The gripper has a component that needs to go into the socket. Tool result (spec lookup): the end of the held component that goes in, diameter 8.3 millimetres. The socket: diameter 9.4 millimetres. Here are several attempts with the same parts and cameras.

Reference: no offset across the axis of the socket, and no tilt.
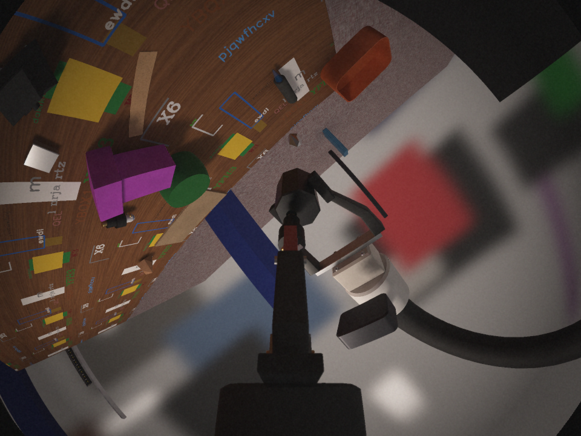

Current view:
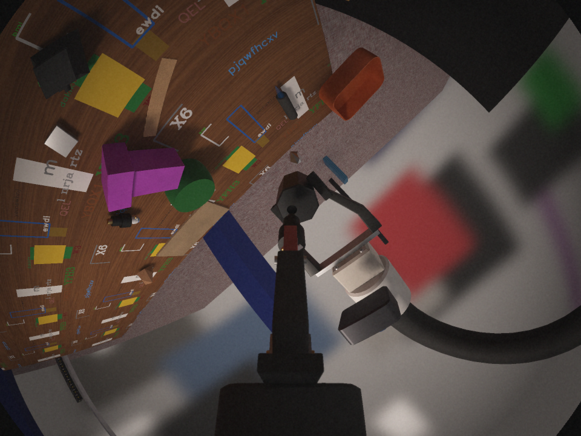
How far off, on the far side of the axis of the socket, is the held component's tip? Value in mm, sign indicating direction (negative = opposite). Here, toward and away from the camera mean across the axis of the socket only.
-0.3
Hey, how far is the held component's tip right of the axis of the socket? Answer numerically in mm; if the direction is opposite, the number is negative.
-0.4
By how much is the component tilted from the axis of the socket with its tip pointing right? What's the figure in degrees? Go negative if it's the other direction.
0
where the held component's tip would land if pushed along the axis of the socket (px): [291, 209]

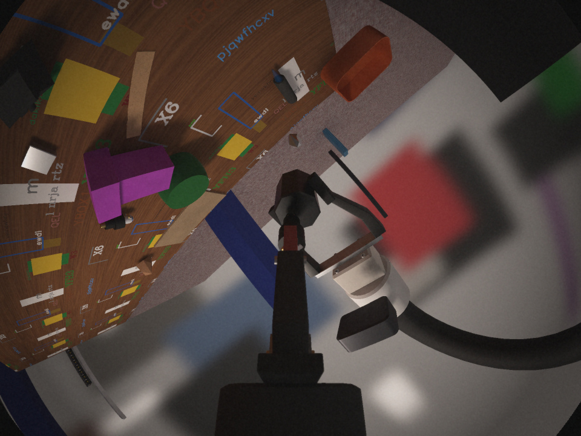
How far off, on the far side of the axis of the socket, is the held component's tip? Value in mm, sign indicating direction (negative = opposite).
0.0
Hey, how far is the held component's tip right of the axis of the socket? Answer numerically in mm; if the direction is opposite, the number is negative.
0.3
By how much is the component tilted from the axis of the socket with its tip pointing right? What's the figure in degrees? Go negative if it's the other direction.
0
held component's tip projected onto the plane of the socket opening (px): [291, 216]

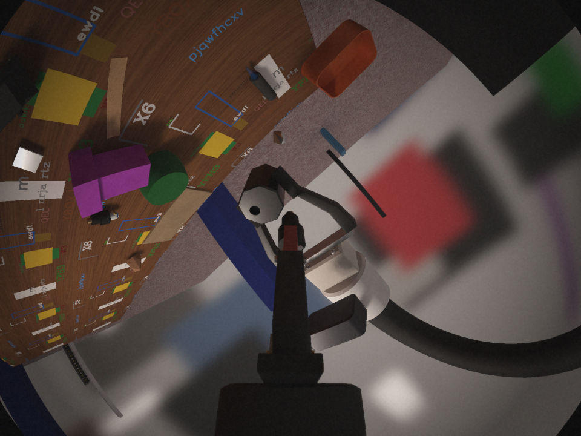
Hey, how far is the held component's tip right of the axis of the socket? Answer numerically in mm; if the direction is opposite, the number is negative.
31.4
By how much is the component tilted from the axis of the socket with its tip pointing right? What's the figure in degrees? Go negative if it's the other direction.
-3
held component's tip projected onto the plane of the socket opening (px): [289, 213]

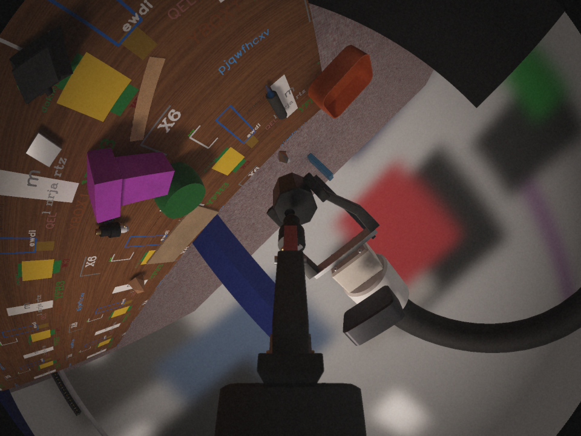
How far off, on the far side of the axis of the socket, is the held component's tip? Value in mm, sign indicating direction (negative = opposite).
-0.9
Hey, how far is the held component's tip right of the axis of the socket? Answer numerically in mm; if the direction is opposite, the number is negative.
1.0
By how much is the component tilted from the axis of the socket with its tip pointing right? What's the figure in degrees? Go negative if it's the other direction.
5
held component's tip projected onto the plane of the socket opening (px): [290, 212]
